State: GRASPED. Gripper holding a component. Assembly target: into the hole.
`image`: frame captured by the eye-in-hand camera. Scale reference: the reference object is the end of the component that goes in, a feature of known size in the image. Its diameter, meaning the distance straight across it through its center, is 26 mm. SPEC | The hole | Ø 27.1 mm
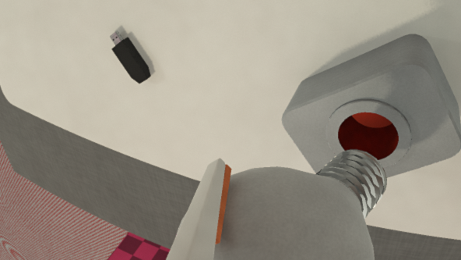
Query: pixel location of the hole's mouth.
(367, 137)
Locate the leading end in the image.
(359, 176)
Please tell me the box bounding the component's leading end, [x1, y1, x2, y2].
[333, 150, 386, 200]
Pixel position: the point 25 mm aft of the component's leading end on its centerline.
(330, 206)
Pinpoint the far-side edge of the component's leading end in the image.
(352, 197)
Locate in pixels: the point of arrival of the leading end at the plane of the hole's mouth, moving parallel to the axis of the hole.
(365, 148)
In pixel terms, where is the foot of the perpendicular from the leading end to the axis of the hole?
(361, 165)
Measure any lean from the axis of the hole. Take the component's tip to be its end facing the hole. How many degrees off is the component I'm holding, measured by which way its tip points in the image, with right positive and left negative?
17°
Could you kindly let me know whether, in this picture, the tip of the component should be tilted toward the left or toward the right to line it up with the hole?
The tip should be tilted toward the left.
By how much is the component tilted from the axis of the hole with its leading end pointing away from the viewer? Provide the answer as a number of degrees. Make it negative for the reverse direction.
10
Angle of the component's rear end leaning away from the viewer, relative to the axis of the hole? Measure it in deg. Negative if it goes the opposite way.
-10
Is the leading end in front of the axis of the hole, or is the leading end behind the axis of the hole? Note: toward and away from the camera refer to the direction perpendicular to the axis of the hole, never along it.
Behind
